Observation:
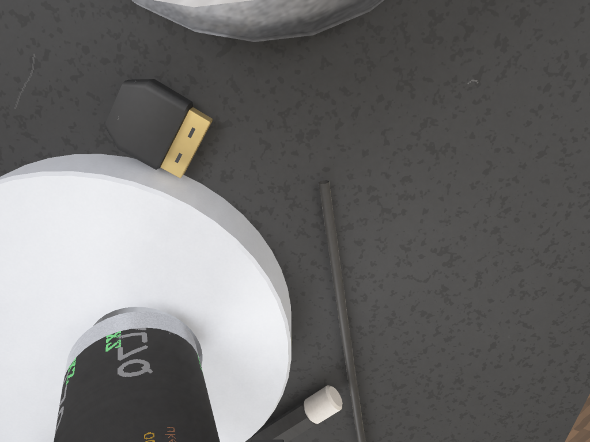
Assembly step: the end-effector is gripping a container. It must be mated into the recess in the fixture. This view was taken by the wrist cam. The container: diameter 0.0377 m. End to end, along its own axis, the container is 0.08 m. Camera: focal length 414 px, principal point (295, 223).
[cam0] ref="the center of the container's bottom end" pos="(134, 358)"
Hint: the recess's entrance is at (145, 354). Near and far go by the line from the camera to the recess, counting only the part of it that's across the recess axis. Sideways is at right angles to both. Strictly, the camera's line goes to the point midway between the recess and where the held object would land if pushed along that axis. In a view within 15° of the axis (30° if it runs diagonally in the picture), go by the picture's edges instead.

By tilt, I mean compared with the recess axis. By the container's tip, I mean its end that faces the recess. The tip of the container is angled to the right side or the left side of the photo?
It is angled to the left side.
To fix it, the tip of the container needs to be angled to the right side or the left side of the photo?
It needs to be angled to the right side.
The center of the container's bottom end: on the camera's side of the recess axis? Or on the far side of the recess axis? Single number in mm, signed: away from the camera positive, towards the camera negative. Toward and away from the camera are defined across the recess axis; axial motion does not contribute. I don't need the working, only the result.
-5
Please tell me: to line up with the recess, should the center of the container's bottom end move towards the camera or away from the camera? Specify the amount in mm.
away, 5 mm
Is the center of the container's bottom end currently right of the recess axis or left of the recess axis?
left
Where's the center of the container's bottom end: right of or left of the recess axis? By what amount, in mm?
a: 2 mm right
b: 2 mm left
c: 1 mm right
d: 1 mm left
b
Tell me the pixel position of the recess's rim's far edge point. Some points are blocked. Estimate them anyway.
(127, 391)
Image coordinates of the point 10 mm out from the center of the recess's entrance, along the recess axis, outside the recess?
(135, 376)
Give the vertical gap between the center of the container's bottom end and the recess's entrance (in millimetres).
8 mm
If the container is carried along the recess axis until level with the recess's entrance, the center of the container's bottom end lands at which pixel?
(143, 340)
